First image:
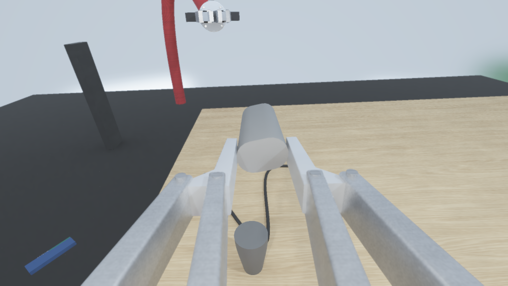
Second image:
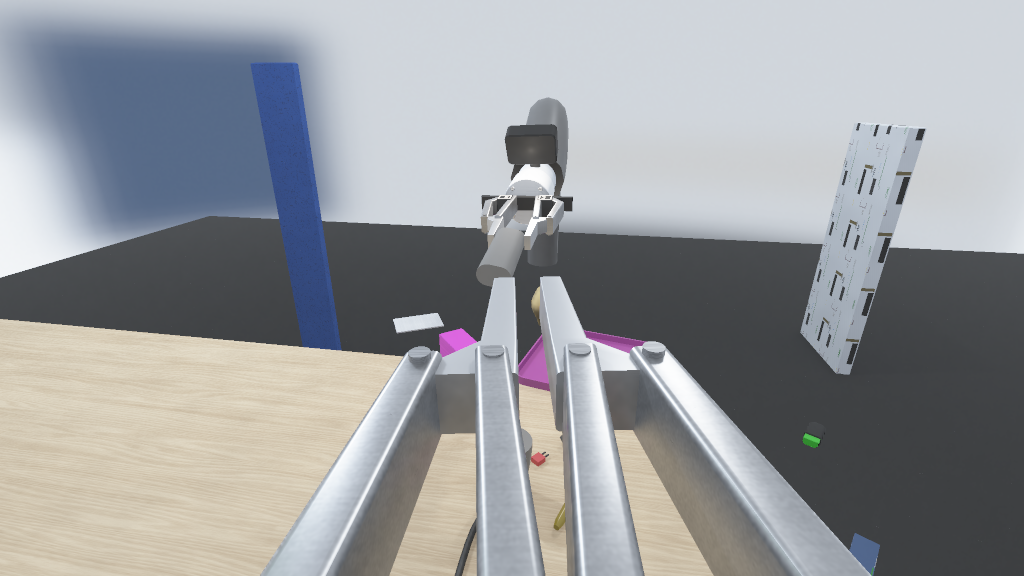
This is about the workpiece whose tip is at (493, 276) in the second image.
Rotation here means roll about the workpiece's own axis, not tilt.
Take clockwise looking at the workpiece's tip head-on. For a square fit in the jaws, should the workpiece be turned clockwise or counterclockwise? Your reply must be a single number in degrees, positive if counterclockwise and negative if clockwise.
11
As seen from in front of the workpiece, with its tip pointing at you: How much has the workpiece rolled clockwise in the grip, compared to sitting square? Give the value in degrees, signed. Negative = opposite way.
11
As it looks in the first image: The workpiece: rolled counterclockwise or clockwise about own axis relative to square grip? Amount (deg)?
counterclockwise, 11 degrees
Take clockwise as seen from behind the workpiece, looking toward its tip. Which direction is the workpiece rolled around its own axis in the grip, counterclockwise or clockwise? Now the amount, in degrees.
counterclockwise, 11 degrees
